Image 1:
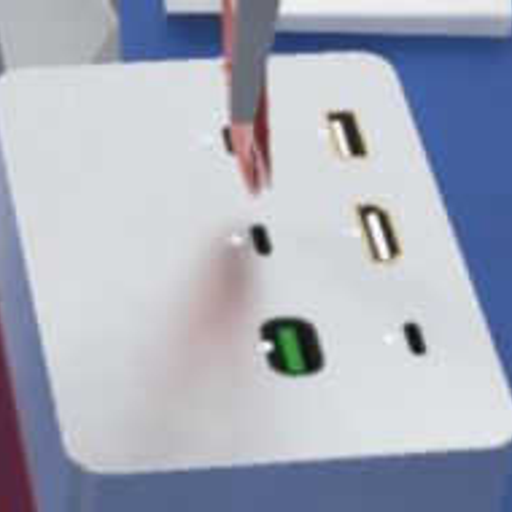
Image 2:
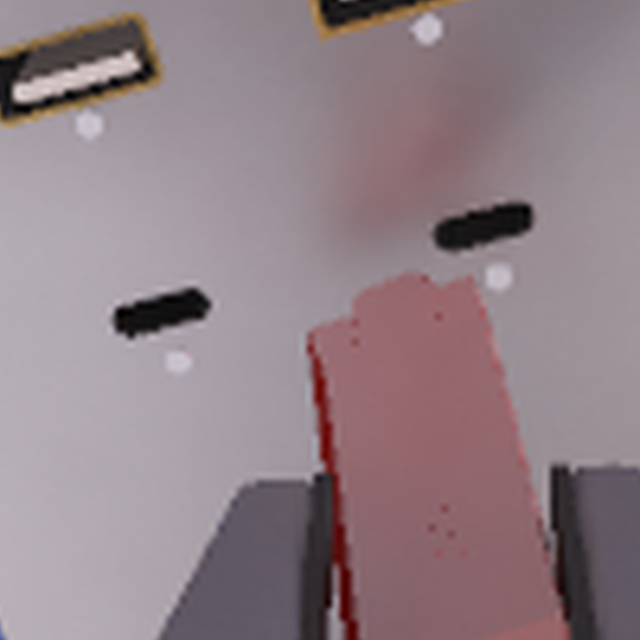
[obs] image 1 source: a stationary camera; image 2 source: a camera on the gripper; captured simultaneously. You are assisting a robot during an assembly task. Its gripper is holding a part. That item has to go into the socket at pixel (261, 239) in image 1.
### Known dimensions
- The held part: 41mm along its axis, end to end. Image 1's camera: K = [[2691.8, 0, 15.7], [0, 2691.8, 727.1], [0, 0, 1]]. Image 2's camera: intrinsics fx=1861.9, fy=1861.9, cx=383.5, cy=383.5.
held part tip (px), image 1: [252, 187]
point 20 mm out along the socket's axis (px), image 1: [275, 144]
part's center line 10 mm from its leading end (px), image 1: [249, 143]
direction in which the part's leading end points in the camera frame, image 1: [0.11, 0.56, 0.82]
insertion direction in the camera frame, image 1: [-0.04, 0.63, 0.78]
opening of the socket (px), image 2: [484, 226]
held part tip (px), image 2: [390, 285]
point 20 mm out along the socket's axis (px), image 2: [497, 339]
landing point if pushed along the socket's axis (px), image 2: [390, 259]
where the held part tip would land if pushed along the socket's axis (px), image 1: [248, 210]

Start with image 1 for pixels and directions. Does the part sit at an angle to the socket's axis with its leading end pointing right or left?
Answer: right

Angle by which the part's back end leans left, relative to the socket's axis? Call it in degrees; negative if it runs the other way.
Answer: 8.0

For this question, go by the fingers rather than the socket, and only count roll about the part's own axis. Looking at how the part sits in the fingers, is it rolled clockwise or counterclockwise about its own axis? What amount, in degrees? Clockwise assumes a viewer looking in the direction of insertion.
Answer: 15.7 degrees counterclockwise

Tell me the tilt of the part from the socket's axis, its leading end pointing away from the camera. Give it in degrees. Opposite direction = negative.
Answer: 6.1

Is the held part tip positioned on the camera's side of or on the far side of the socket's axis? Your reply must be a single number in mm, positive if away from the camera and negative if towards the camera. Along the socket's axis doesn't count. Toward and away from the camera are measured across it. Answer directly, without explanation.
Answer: 7.2

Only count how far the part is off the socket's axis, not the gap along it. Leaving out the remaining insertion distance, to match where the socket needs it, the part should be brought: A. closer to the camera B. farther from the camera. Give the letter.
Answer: A

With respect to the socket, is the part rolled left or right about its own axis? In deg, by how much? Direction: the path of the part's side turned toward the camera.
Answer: 2.9 degrees right

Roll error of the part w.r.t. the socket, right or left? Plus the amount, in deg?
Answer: 2.9 degrees right
